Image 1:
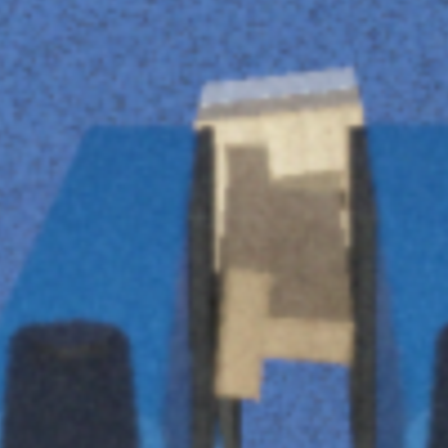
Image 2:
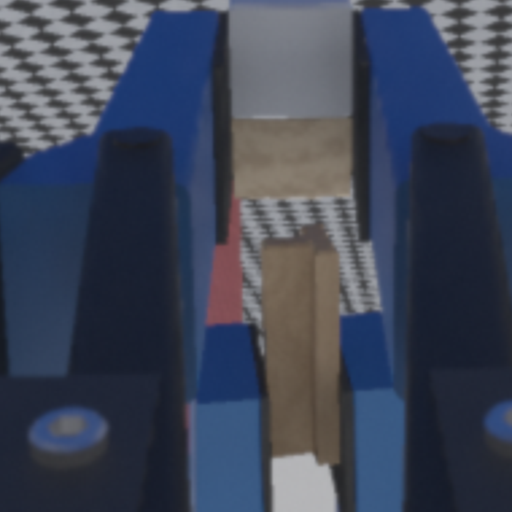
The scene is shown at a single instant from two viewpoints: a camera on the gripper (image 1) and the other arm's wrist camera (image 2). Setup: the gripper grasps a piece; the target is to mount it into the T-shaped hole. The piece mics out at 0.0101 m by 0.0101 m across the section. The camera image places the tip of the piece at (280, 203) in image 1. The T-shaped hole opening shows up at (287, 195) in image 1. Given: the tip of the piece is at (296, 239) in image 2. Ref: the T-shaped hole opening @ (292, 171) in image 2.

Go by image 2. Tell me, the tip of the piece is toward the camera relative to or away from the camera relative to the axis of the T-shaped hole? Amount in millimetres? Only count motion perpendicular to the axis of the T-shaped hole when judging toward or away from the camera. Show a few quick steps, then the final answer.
Leading end at (296, 239), T-shaped hole at (292, 171)
Gap along the axis ≈ 12.0 mm
Pushed straight in, it lands at (295, 165)
Its miss has a component of 5.4 px away from the camera
Scale that way ≈ 3.43 px/mm
Offset = 5.4 / 3.43 = 1.6 mm
Answer: Away, 1.6 mm
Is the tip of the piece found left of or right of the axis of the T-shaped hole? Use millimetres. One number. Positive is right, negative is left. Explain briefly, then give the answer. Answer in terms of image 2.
Leading end at (296, 239), T-shaped hole at (292, 171)
Gap along the axis ≈ 12.0 mm
Pushed straight in, it lands at (295, 165)
Its miss has a component of 3.5 px right
Scale that way ≈ 7.12 px/mm
Offset = 3.5 / 7.12 = 0.5 mm
Answer: +0.5
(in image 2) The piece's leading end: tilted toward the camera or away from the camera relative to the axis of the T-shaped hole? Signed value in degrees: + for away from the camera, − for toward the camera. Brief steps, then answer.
Leading end at (296, 239)
30 mm back along its center line: (298, 424)
If it were straight, that would be at (299, 410)
The difference has a component of 15.5 px toward the camera
At about 4.29 px/mm, that's 15.5 / 4.29 = 3.6 mm
Its rear end leans asin(3.6 / 30) = 7° that way, so its leading end points away from the camera
Answer: +7
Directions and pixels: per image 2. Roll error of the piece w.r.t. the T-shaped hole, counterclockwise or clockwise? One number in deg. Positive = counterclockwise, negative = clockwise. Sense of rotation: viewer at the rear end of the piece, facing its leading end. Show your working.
Across its leading end, its midline runs from (265, 242) to (327, 236)
Matched to the T-shaped hole, that would run from (264, 239) to (328, 238)
So it's rolled about 12° clockwise
Answer: -12
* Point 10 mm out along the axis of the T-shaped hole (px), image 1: (287, 215)
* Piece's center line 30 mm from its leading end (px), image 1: (286, 320)
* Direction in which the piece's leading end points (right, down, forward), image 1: [-0.03, -0.25, 0.97]
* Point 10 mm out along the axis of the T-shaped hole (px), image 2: (293, 233)
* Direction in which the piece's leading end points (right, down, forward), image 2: [-0.01, -0.97, -0.25]
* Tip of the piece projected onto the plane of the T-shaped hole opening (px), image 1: (280, 180)
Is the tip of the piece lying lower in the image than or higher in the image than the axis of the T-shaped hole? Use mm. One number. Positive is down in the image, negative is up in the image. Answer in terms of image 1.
-1.5
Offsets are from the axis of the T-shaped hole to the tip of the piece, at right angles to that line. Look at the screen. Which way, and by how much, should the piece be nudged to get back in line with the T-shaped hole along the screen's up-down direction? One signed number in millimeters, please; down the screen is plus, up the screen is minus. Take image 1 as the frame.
+1.5 mm
